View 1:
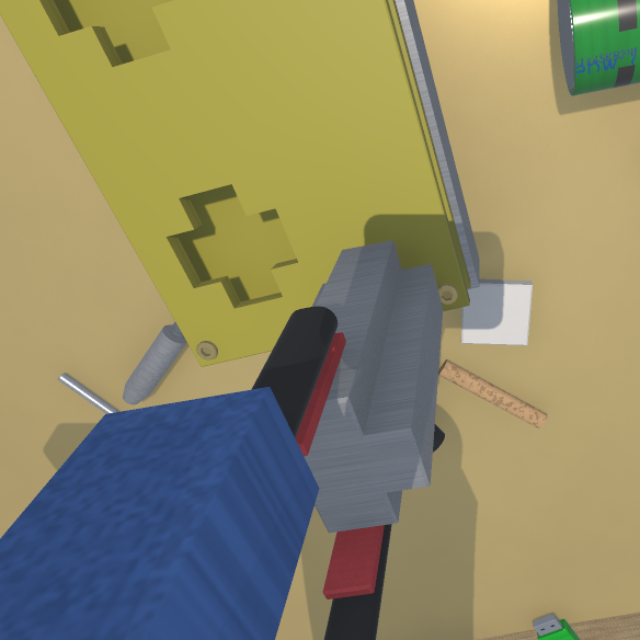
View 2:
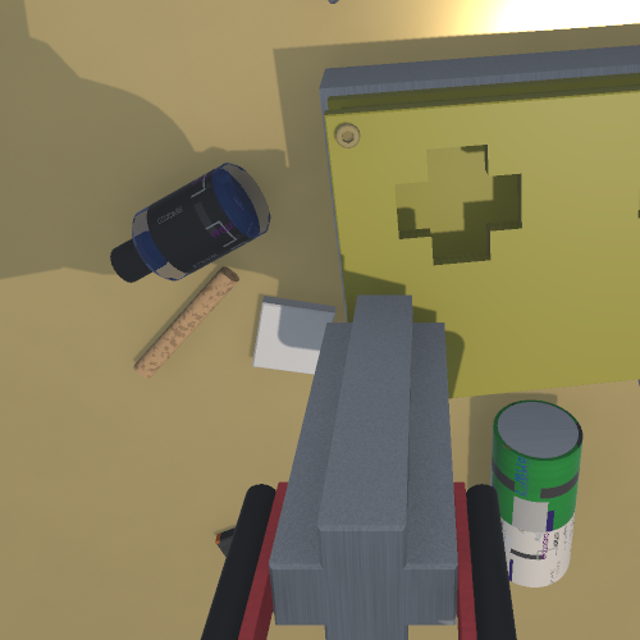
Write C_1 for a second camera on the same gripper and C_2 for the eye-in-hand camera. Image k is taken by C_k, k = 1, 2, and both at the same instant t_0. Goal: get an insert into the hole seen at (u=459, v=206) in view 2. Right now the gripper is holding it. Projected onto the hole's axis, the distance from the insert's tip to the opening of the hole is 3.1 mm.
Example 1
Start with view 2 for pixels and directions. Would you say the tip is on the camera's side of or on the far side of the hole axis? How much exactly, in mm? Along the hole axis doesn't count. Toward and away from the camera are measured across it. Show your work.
View 2: tip at [386, 344], hole at [459, 206]
View 1: tip at [384, 296], hole at [233, 249]
Let g be the gap along the axis, d the offset away from view 2's camera, and s the offset to the right in view 2
s ≈ -25.8 mm
In view 2 it looks 29.9 mm out along the axis: 0.4 g + 0.9 d + 0.16 s = 29.9
In view 1 it looks -23.0 mm out along the axis: 0.47 g - 0.85 d - 0.25 s = -23.0
Solving: g = 3.2 mm, d = 36.4 mm
Answer: Far side, 36.4 mm
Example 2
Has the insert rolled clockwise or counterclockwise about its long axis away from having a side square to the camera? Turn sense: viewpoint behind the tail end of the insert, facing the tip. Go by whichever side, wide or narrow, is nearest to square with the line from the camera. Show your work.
Across its tip, its midline runs from [330, 344] to [441, 344]
Square to the camera, that would run from [330, 339] to [441, 348]
So it's rolled about 5° counterclockwise
Answer: Counterclockwise
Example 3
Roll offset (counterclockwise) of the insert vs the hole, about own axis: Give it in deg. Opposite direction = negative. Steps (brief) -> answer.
Across its tip, its midline runs from [330, 344] to [441, 344]
Matched to the hole, that would run from [330, 347] to [441, 341]
So it's rolled about 3° clockwise
Answer: -3
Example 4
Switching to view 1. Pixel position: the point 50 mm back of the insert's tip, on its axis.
[358, 394]
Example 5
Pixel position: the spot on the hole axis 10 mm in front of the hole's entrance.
[219, 260]
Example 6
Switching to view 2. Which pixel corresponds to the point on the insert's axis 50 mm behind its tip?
[374, 483]
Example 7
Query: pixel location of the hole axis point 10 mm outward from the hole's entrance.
[464, 222]
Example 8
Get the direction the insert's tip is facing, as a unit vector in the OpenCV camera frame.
[0.00, -0.35, 0.94]
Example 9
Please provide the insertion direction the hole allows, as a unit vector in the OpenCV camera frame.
[-0.08, -0.34, 0.94]
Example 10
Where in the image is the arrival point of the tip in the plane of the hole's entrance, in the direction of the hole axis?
[385, 338]
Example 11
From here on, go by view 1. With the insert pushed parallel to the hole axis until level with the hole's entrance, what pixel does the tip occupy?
[385, 292]
